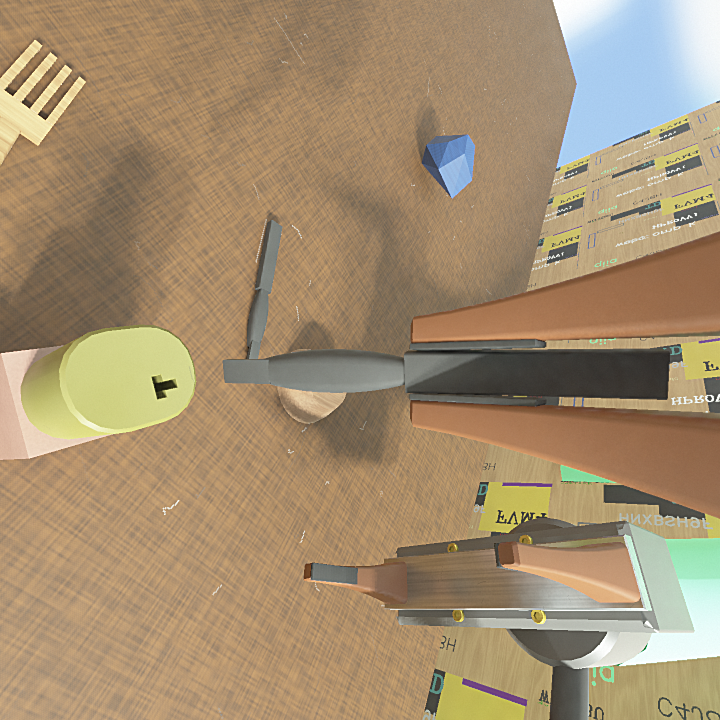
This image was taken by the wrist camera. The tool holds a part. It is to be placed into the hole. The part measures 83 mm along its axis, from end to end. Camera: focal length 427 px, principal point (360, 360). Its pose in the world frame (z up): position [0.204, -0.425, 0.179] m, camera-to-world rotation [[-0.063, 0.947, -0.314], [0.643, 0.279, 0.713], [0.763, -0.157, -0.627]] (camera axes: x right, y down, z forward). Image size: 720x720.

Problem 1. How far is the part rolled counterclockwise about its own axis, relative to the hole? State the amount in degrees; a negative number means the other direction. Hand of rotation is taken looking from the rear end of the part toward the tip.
0
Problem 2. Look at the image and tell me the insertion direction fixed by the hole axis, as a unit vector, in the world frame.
[0.00, 0.00, -1.00]
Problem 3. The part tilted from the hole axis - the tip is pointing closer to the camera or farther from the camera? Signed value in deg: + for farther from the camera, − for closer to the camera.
-18
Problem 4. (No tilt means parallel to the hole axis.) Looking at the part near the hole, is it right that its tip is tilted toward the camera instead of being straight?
Yes
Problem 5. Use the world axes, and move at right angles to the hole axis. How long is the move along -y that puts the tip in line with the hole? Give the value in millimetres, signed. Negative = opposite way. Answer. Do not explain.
+3.6
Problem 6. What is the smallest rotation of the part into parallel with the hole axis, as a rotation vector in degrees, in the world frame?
[21, -3, 0]
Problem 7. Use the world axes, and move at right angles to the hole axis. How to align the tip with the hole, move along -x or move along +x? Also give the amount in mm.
+x, 1.7 mm
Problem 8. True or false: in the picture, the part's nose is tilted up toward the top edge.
True
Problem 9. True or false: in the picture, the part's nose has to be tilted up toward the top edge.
False
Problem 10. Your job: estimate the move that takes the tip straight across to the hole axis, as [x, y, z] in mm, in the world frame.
[1.7, -3.6, 0.0]
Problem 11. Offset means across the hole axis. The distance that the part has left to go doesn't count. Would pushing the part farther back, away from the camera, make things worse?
Yes
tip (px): (230, 369)
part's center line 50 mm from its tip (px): (453, 371)
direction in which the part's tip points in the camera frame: [-0.94, 0.00, 0.34]
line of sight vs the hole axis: 27 degrees
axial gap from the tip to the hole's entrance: 22.7 mm
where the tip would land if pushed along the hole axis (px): (180, 382)
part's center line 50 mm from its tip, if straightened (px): (416, 323)
